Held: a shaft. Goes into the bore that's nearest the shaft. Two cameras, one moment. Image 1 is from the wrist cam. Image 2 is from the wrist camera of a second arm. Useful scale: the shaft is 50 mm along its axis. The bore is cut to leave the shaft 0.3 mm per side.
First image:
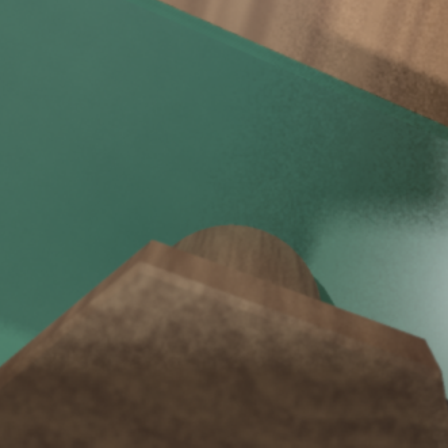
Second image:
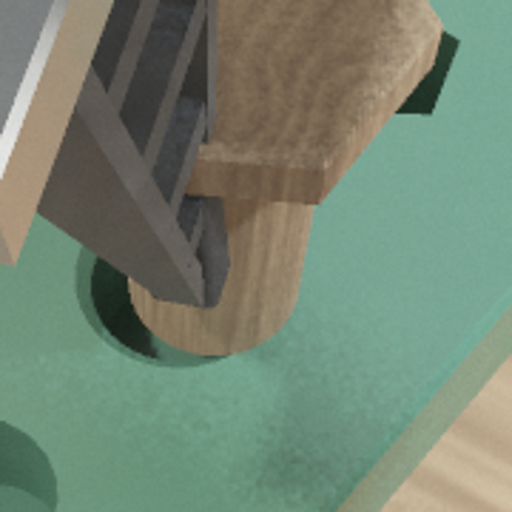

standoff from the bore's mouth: 0.2 mm
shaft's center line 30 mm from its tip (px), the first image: (215, 429)
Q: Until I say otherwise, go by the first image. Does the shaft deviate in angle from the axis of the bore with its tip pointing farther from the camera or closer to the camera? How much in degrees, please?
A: closer, 0.2°
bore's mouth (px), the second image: (177, 276)
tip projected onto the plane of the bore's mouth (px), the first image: (231, 314)
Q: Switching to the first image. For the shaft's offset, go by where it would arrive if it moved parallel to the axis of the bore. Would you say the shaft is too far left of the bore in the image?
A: Yes
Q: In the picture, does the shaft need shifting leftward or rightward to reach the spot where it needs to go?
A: It needs shifting rightward.
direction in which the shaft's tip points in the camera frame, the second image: [0.02, 0.34, 0.94]
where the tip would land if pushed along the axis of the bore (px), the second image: (213, 281)
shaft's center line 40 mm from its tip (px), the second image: (229, 74)
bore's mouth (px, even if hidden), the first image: (236, 352)
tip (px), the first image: (231, 314)
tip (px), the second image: (213, 280)
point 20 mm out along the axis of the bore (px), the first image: (228, 428)
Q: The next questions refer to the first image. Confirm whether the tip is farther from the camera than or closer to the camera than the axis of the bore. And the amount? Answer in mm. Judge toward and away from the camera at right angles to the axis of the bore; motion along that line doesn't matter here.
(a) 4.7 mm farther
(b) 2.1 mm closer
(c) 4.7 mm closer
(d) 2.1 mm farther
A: c
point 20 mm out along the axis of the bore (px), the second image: (180, 185)
